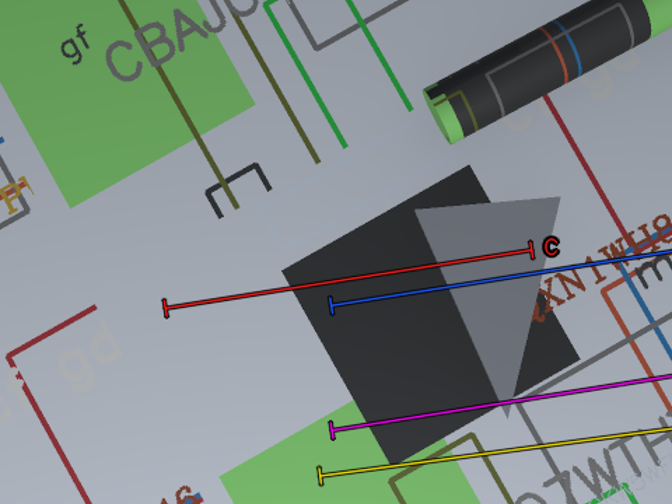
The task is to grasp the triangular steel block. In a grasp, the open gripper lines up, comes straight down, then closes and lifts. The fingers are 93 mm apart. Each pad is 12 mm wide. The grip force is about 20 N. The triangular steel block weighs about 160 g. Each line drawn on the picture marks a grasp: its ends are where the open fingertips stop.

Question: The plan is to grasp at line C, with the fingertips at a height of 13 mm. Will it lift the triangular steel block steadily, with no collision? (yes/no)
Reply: no
